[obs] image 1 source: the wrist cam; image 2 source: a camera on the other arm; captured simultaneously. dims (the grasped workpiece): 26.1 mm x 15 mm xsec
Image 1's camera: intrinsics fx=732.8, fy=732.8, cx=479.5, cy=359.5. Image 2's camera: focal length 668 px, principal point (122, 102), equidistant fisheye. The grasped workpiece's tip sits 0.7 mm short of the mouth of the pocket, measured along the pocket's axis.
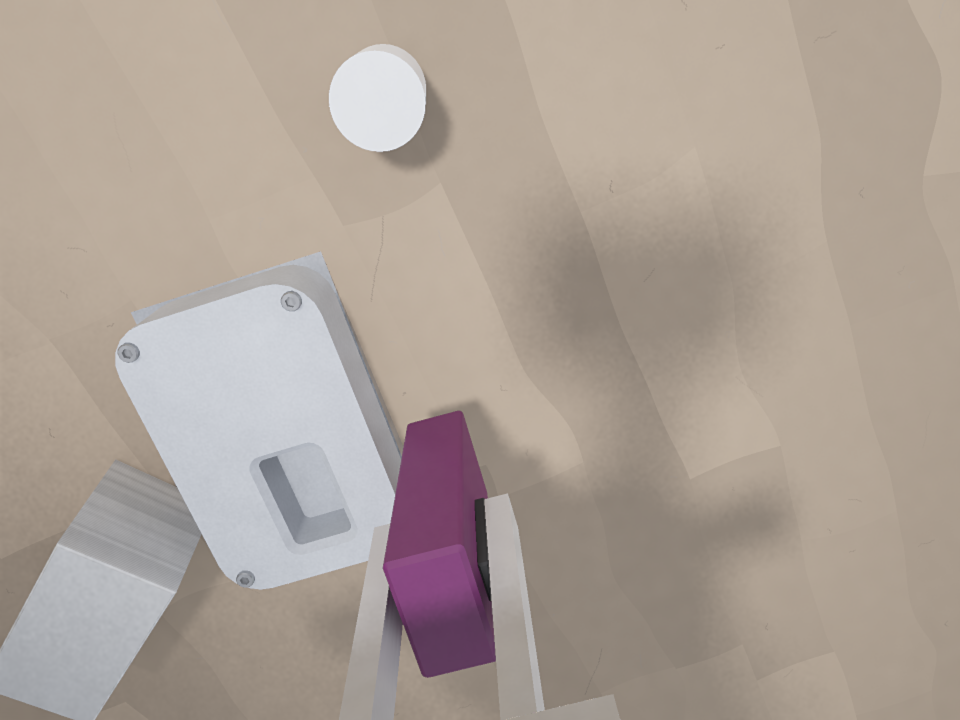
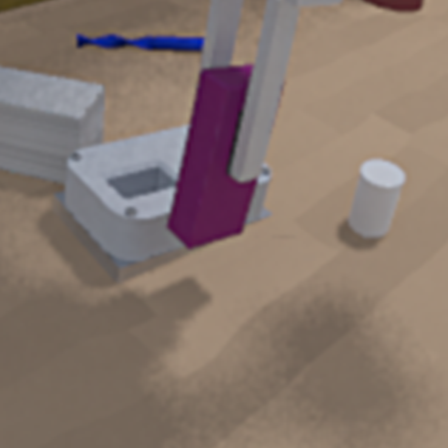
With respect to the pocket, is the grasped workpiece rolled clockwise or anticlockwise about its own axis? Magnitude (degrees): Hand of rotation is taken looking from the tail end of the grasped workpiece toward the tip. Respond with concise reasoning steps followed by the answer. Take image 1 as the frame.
Across its tip, its midline runs from (424, 465) to (471, 453)
Matched to the pocket, that would run from (424, 466) to (471, 452)
So it's rolled about 2° clockwise
Answer: 2° clockwise

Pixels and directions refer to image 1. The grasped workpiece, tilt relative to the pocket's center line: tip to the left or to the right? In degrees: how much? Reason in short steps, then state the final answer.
Tip at (447, 459)
50 mm back along its center line: (443, 571)
If it were straight, that would be at (445, 579)
The difference has a component of 3.3 px to the left
At about 5.02 px/mm, that's 3.3 / 5.02 = 0.7 mm
Its tail end leans asin(0.7 / 50) = 1° that way, so its tip points to the right
Answer: 1° right

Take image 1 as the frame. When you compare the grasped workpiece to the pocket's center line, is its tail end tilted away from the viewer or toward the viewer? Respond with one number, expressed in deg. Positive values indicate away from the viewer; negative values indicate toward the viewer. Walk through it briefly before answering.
If it were straight, the grasped workpiece would be seen about 28° from end-on
It's seen about 26° from end-on
Its tail end leans 28 - 26 = 2° toward the viewer, so its tip points away from the viewer
Answer: -2

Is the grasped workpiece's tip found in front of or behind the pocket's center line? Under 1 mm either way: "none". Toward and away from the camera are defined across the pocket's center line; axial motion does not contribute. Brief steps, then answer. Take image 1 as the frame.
Image 1: tip at (447, 459), pocket at (304, 500)
Image 2: tip at (204, 232), pocket at (143, 178)
Let g be the gap along the axis, d the offset away from image 1's camera, and s the offset to the right in image 1
s ≈ 34.8 mm
In image 1 it looks -21.0 mm out along the axis: 0.55 g + 0.83 d - 0.13 s = -21.0
In image 2 it looks -16.4 mm out along the axis: 0.84 g - 0.08 d - 0.53 s = -16.4
Solving: g = 0.5 mm, d = -20.2 mm
Answer: in front
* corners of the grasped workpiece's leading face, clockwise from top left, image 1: (410, 425), (459, 412), (483, 492), (436, 504)
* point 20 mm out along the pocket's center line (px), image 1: (288, 544)
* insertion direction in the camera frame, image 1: [-0.03, -0.35, 0.94]
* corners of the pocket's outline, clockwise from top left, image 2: (103, 175), (158, 161), (182, 181), (125, 197)
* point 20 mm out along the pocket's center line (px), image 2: (149, 136)
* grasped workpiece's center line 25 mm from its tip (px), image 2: (219, 175)
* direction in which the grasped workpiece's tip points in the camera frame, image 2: [-0.14, 0.89, 0.43]
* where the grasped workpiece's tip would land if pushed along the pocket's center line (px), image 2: (204, 233)
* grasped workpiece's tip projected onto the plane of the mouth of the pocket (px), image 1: (447, 458)

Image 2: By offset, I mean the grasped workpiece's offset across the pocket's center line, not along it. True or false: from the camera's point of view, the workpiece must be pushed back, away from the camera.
True

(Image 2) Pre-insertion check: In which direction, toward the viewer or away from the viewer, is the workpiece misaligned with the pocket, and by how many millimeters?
Toward the viewer, 30.0 mm
